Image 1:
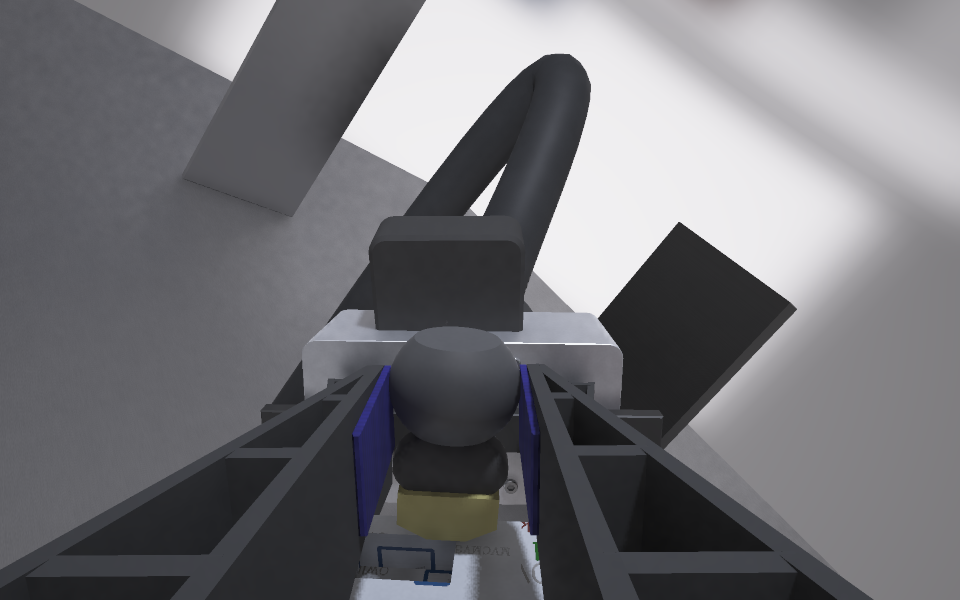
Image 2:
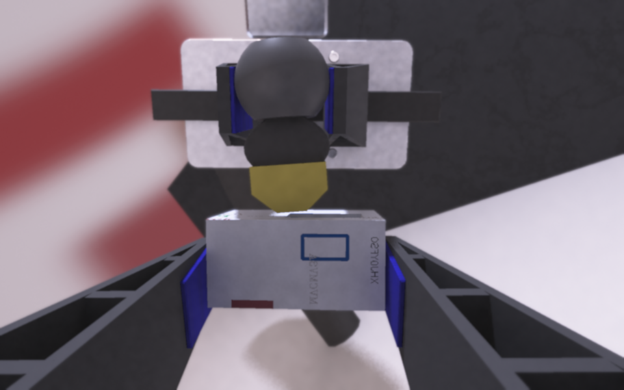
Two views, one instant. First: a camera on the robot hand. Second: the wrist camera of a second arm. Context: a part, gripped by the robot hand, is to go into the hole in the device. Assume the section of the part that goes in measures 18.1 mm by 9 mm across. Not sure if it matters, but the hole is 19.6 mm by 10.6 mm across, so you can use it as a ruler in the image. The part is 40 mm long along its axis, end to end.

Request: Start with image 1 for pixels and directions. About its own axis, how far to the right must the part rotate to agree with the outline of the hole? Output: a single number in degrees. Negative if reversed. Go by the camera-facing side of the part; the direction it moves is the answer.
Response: -4

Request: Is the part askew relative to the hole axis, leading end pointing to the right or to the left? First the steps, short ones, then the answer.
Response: Leading end at (446,533)
30 mm back along its center line: (454,393)
If it were straight, that would be at (442,399)
The difference has a component of 13.3 px to the right
At about 5.82 px/mm, that's 13.3 / 5.82 = 2.3 mm
Its tail end leans asin(2.3 / 30) = 4° that way, so its leading end points to the left
Answer: left

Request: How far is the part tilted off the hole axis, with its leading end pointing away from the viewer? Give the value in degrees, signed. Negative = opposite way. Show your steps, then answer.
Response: If it were straight, the part would be seen about 45° from end-on
It's seen about 49° from end-on
Its tail end leans 49 - 45 = 4° away from the viewer, so its leading end points toward the viewer
Answer: -4

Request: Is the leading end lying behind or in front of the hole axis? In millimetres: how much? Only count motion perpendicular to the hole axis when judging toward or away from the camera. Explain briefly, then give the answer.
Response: Image 1: leading end at (446,533), hole at (401,556)
Image 2: leading end at (292,211), hole at (324,215)
Let g be the gap along the axis, d the offset away from image 1's camera, and s the offset to the right in image 1
s ≈ 8.7 mm
In image 1 it looks 2.8 mm out along the axis: 0.69 g + 0.72 d - 0.04 s = 2.8
In image 2 it looks 1.1 mm out along the axis: 0.99 g - 0.1 d - 0.02 s = 1.1
Solving: g = 1.6 mm, d = 2.9 mm
Answer: behind, 2.9 mm
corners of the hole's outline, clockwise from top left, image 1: (356,532), (456,537), (450,582), (341,577)
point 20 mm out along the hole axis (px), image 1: (394,469)
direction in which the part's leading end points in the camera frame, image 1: [-0.06, 0.94, 0.33]
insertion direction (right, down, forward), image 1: [0.00, 0.92, 0.39]
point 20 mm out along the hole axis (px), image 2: (324,138)
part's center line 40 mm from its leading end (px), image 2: (279,45)
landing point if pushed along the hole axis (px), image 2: (292,217)
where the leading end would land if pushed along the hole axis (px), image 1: (446,539)
